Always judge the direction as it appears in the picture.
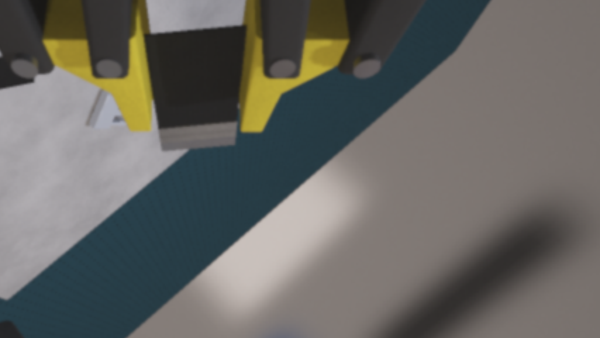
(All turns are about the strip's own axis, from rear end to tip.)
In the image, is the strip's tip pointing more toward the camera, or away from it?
Away
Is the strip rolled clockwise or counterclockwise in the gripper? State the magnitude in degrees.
Counterclockwise, 5.6°
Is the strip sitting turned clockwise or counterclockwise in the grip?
Counterclockwise
